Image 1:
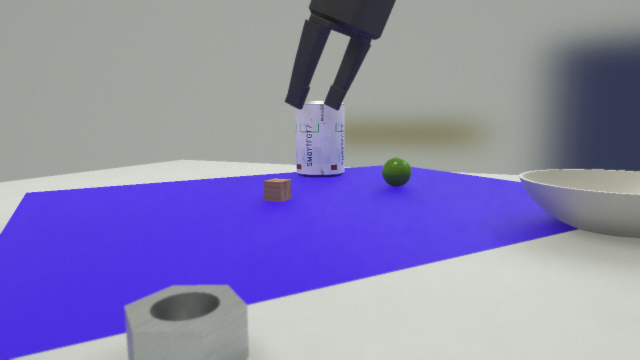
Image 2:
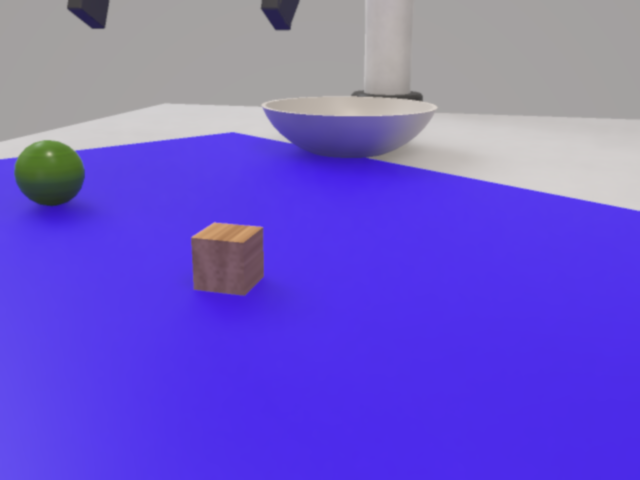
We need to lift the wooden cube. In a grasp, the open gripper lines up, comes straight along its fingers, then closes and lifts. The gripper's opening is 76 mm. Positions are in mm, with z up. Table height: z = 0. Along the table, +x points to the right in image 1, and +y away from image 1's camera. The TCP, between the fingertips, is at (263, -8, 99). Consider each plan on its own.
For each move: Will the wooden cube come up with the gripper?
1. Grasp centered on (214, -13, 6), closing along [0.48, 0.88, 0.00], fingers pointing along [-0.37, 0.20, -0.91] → Yes.
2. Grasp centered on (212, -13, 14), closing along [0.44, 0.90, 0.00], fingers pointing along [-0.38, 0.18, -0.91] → Yes.
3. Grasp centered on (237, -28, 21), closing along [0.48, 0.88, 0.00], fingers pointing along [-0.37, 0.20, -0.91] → No.
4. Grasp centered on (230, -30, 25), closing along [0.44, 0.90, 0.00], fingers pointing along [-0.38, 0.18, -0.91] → No.
